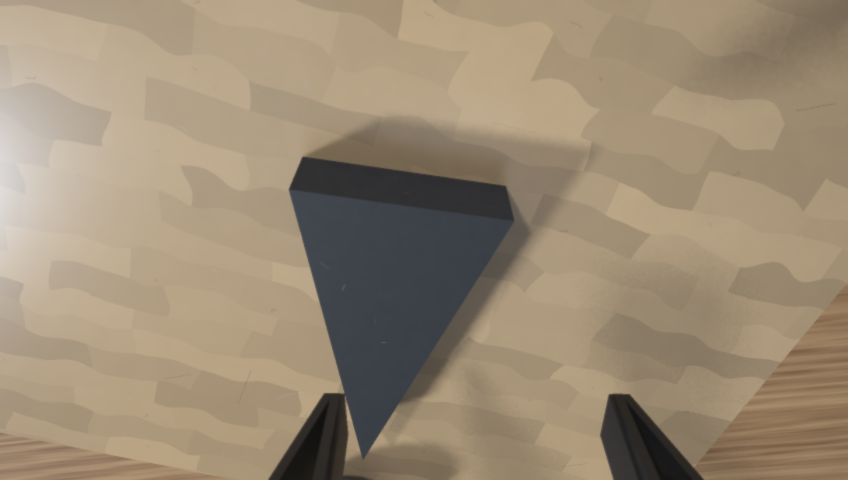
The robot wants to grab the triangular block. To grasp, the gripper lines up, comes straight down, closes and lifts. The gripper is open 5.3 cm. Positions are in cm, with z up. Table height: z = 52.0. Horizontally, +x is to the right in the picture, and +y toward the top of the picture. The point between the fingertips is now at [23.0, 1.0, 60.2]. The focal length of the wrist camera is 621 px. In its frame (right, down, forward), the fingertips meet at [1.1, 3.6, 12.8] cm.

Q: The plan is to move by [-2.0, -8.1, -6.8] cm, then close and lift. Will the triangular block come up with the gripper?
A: Yes.

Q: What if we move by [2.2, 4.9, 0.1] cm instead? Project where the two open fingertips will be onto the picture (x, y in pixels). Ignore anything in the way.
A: [461, 206] and [786, 206]

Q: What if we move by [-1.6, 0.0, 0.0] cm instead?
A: [268, 413] and [525, 414]

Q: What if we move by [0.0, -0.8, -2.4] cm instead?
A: [359, 364] and [575, 365]

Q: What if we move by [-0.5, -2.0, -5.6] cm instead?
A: [353, 318] and [530, 319]

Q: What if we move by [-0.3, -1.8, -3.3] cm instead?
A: [353, 367] and [551, 368]
